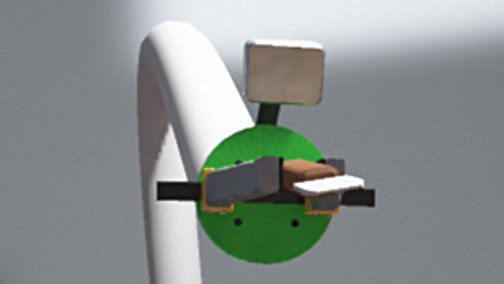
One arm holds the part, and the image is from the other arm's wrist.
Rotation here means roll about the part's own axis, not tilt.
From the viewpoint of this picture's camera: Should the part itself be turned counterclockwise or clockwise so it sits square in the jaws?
Clockwise

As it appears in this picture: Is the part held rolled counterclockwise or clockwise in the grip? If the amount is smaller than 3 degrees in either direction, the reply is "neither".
Counterclockwise

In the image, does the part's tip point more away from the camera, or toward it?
Toward

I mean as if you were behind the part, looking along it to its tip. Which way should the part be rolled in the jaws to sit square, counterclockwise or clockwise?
Counterclockwise
